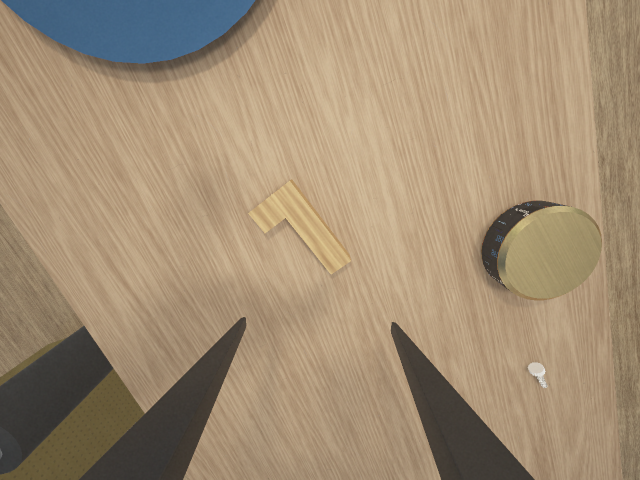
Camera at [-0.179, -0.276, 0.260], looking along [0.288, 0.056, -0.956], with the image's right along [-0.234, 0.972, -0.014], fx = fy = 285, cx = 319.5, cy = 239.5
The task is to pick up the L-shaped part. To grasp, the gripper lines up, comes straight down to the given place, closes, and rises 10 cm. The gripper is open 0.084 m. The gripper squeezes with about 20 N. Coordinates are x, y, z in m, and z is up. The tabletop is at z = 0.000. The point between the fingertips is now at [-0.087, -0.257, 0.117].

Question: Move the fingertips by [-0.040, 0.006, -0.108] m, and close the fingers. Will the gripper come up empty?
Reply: Yes

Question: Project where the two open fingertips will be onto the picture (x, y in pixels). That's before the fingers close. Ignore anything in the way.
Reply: [290, 217] and [384, 220]

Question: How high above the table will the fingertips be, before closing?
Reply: 0.009 m
